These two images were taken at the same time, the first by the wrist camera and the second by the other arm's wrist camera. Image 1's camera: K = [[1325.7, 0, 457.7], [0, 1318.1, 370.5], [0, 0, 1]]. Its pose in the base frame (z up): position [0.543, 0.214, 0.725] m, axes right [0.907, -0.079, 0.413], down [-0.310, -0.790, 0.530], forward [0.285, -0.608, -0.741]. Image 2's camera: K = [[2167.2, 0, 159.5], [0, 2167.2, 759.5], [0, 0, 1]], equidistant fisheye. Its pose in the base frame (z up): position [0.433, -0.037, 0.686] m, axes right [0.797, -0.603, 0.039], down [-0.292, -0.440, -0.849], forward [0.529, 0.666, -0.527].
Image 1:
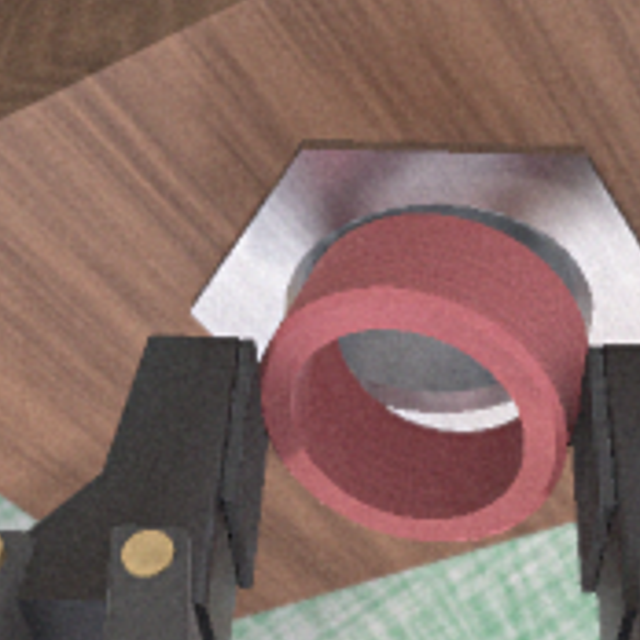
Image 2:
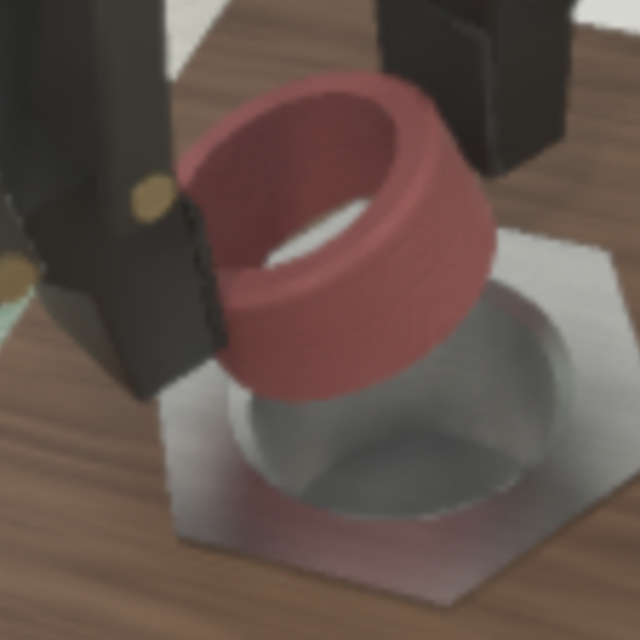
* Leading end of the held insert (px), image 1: [442, 343]
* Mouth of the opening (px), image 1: [438, 317]
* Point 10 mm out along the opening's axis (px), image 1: [438, 379]
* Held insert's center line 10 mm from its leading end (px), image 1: [420, 395]
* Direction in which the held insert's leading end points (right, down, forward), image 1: [0.23, -0.58, 0.78]
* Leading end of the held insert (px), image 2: [351, 279]
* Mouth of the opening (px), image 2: [400, 385]
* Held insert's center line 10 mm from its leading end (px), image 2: [310, 217]
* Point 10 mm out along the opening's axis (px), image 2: [392, 321]
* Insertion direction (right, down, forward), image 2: [0.18, 0.54, 0.82]
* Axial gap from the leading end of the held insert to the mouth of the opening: 11 mm
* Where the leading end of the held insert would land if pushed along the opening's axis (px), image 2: [361, 348]
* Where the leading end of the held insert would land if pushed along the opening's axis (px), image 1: [443, 276]
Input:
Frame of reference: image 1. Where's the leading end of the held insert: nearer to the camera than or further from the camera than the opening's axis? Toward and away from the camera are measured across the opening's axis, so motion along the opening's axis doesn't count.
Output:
Nearer
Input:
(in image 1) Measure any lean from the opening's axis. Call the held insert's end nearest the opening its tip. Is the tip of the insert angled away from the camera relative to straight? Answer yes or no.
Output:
yes
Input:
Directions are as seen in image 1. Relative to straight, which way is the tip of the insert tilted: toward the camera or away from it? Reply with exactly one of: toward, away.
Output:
away
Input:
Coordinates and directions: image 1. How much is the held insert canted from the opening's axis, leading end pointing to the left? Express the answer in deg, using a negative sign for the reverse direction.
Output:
-14
